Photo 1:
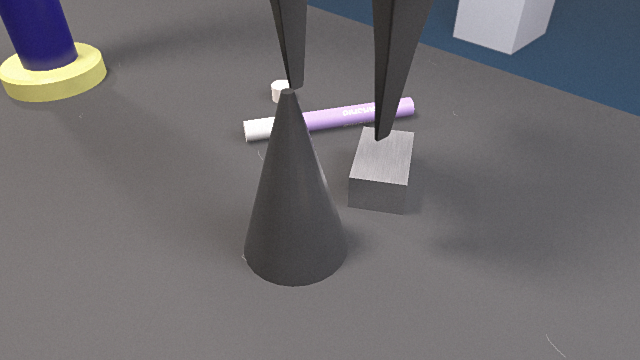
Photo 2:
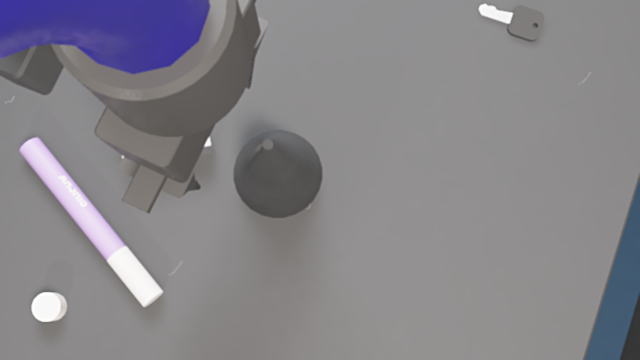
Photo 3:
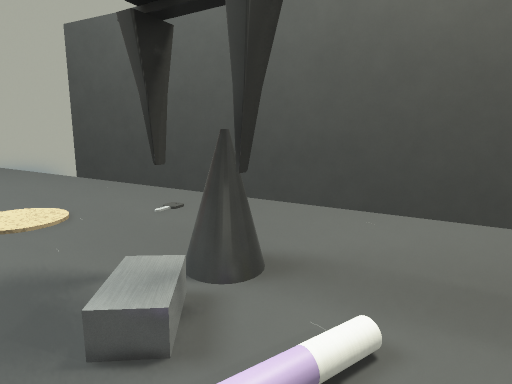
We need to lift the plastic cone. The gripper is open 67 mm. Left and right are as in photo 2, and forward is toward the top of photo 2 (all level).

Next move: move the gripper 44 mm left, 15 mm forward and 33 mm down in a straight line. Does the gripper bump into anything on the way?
No.
